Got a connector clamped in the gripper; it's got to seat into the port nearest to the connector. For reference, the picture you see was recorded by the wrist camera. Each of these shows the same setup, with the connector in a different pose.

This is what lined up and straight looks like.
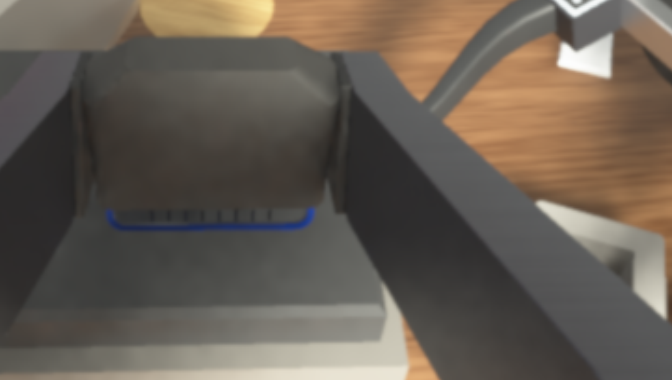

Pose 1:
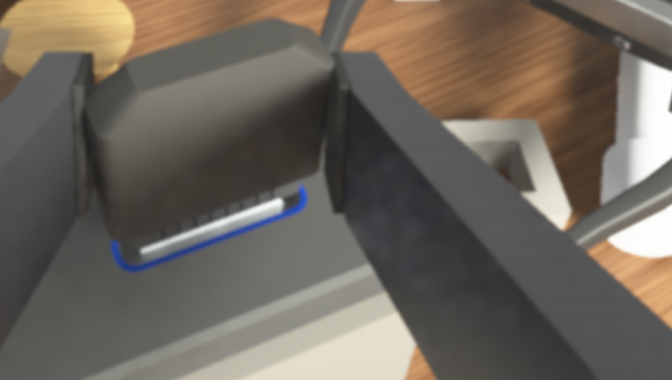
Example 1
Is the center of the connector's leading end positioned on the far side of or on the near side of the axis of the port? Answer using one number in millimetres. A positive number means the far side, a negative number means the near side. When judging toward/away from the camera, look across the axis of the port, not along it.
0.0

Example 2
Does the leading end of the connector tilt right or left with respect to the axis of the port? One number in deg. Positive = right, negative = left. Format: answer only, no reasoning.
0.2

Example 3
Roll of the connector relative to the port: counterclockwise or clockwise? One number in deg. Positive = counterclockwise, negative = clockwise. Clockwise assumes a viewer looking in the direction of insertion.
0.0

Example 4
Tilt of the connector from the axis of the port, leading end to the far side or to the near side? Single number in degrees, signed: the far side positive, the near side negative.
-0.4
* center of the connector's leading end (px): (211, 207)

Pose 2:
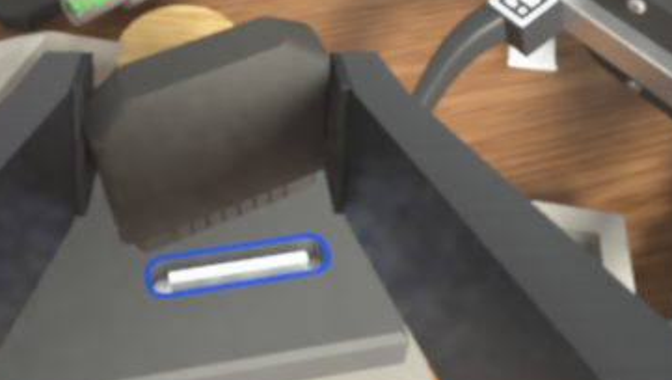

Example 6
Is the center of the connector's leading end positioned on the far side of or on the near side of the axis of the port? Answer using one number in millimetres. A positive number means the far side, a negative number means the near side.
-1.7

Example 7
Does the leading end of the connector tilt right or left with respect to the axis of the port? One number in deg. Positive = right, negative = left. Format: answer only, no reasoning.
4.3

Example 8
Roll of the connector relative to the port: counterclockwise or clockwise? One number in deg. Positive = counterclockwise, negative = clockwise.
12.8

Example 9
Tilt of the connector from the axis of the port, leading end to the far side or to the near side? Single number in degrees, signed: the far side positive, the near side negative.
0.5
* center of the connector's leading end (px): (226, 205)

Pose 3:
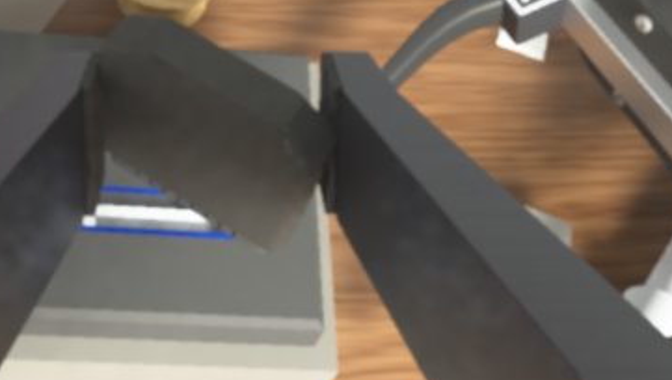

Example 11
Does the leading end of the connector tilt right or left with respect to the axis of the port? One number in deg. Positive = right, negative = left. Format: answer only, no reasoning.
0.0

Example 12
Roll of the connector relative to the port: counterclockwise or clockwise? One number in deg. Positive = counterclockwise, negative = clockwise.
-30.7

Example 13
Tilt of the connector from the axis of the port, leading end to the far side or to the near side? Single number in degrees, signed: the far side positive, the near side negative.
0.0
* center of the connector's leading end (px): (193, 193)

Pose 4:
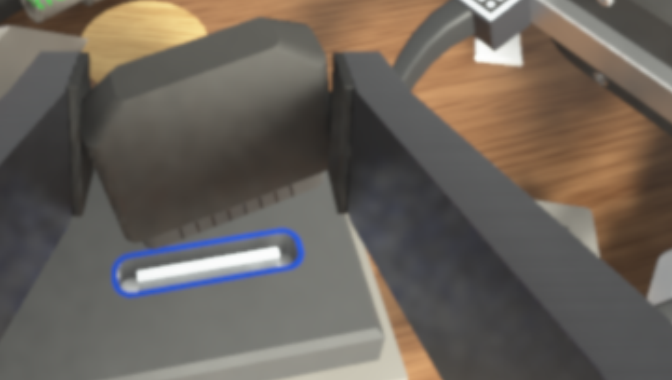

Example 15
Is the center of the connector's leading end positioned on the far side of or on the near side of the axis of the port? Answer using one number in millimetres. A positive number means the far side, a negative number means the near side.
0.9

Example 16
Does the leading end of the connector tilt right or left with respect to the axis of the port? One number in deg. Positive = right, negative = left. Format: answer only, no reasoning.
9.4

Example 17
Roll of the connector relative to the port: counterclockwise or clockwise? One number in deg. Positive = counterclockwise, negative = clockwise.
7.6

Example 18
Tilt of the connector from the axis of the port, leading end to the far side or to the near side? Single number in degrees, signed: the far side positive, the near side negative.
1.5
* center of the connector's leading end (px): (233, 204)
